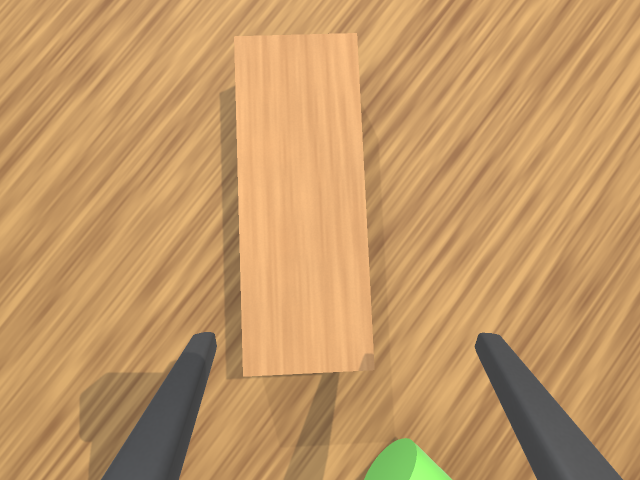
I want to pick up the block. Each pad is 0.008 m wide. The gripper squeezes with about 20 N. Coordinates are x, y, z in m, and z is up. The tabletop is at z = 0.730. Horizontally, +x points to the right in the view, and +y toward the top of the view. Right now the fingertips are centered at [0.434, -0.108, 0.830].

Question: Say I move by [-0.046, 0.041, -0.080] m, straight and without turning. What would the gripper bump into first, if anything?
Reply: The block

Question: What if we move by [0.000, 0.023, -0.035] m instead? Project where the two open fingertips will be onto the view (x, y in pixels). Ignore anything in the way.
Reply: [241, 259] and [433, 260]

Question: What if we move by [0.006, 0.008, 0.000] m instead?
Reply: [237, 310] and [496, 310]

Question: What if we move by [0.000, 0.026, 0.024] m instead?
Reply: [189, 239] and [520, 242]

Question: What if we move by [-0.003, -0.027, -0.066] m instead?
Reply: [246, 372] and [406, 372]

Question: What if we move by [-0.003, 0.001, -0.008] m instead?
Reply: [212, 330] and [455, 331]

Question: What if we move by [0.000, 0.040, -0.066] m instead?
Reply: [253, 223] and [410, 225]

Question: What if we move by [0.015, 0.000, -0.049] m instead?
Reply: [283, 316] and [460, 317]
